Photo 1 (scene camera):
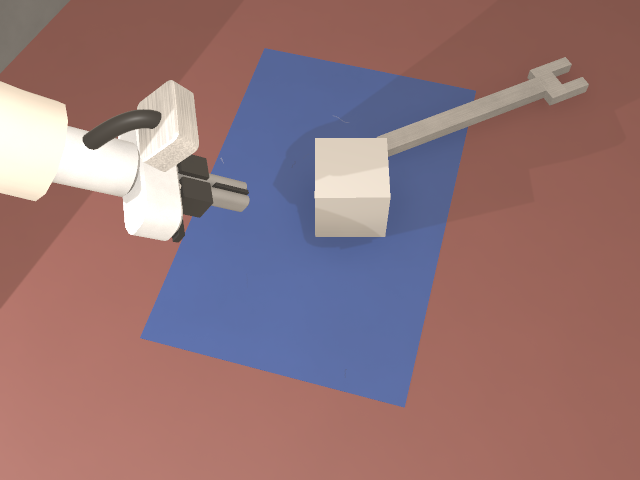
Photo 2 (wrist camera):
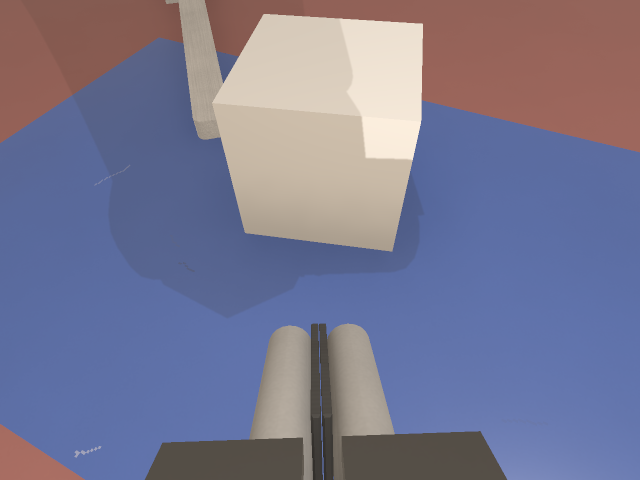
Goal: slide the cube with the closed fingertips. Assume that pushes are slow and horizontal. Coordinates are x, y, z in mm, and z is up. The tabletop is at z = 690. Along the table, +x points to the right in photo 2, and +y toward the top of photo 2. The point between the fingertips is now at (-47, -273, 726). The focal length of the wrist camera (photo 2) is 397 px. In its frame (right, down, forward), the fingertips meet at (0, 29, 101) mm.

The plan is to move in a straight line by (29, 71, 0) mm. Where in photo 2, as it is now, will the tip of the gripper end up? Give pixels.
(400, 164)

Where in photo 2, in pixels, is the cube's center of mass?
(328, 134)

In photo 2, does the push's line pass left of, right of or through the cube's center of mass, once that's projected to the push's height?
Right of it

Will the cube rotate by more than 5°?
Yes.
